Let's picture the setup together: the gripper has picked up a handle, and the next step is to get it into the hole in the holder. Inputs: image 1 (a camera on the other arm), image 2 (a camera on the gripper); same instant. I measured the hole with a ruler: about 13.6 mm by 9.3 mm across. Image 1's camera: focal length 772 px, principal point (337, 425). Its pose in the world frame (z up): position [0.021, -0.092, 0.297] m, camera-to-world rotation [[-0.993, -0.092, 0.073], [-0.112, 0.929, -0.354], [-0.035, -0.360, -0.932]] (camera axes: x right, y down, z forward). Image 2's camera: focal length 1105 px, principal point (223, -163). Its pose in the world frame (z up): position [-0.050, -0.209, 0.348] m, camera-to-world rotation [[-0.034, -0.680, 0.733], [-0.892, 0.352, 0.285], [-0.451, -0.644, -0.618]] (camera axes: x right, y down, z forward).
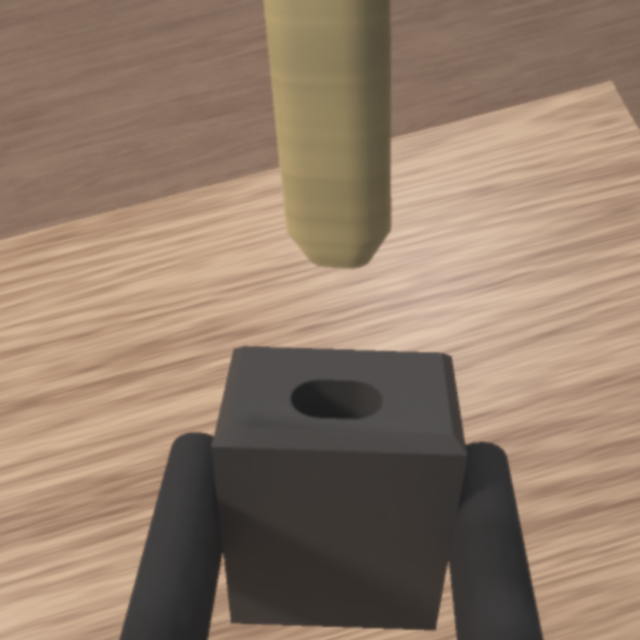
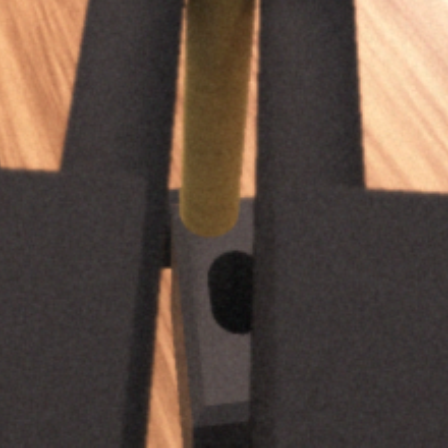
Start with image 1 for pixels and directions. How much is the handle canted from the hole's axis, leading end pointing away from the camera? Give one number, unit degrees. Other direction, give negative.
-1

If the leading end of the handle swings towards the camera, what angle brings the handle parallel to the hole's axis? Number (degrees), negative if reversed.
-1

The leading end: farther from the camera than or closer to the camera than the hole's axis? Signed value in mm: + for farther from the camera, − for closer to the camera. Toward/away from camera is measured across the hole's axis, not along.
-5.2

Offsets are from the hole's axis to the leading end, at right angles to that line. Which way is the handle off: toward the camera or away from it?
Toward the camera, 5.2 mm.

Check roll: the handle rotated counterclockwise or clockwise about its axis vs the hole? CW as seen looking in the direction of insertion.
clockwise

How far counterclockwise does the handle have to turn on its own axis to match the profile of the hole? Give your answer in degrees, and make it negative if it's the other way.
12

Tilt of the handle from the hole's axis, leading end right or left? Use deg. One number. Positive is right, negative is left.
4
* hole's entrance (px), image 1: (336, 398)
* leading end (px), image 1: (340, 258)
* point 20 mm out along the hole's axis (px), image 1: (340, 278)
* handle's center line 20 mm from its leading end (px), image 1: (331, 83)
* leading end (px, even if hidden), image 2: (209, 213)
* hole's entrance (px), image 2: (238, 291)
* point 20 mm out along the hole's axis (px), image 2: (244, 229)
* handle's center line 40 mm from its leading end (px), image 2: (220, 23)
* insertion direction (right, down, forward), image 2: [-0.04, 0.73, 0.68]
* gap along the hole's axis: 25.6 mm
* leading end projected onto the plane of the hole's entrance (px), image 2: (205, 294)
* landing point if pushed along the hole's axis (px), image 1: (335, 421)
